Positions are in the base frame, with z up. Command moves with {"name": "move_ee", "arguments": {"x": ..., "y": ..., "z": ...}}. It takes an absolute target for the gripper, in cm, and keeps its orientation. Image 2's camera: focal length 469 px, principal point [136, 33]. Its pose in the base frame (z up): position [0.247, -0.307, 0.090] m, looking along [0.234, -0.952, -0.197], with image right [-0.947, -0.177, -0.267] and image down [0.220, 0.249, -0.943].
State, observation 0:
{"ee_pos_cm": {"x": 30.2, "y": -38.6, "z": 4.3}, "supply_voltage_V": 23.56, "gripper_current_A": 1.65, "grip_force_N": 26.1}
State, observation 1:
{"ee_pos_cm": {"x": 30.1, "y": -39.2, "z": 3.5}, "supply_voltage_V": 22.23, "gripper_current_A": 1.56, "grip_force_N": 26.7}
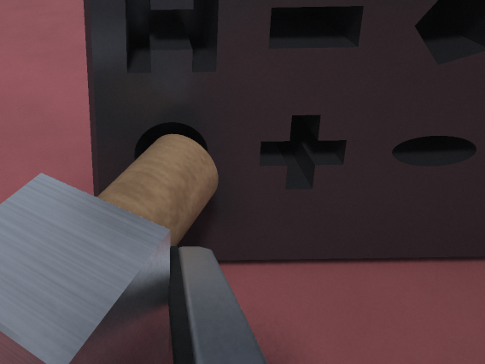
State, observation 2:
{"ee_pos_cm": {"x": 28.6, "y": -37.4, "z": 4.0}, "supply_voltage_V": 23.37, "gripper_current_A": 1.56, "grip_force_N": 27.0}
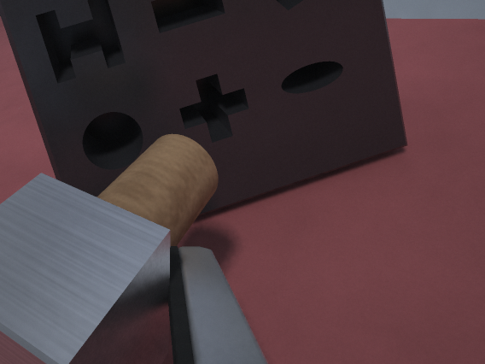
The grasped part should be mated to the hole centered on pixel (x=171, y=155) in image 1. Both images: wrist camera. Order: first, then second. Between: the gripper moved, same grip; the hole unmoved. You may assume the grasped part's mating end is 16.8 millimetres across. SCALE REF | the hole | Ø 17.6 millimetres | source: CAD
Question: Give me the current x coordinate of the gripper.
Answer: 28.6 cm
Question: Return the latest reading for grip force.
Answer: 27.0 N
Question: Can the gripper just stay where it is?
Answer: {"name": "move_ee", "arguments": {"x": 28.6, "y": -37.4, "z": 4.0}}
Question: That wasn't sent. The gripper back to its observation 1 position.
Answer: {"name": "move_ee", "arguments": {"x": 30.1, "y": -39.2, "z": 3.5}}
